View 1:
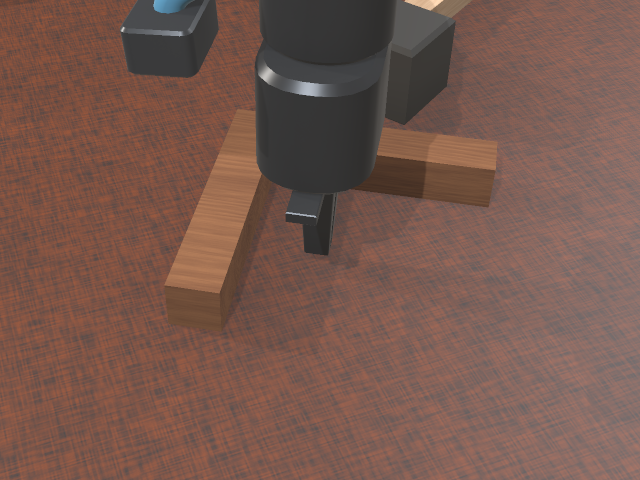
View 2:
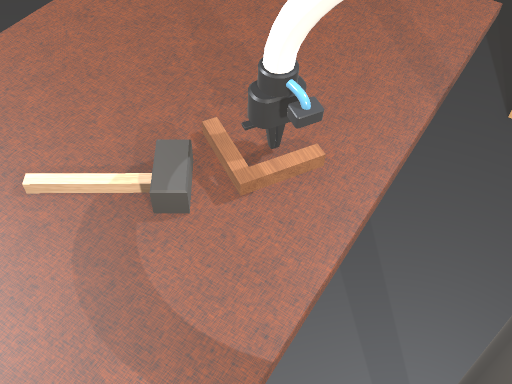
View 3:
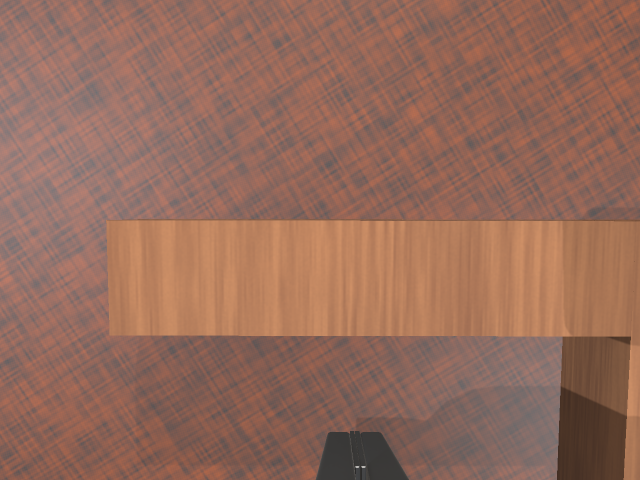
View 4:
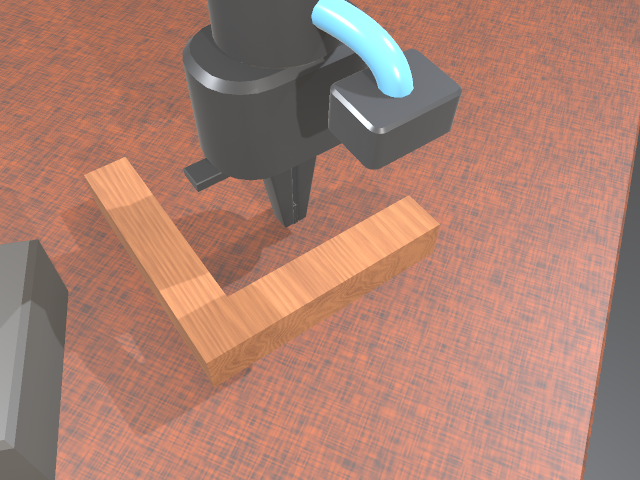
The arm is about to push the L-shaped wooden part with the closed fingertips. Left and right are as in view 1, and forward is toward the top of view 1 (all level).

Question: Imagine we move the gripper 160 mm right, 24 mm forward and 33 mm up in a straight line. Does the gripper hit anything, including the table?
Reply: No
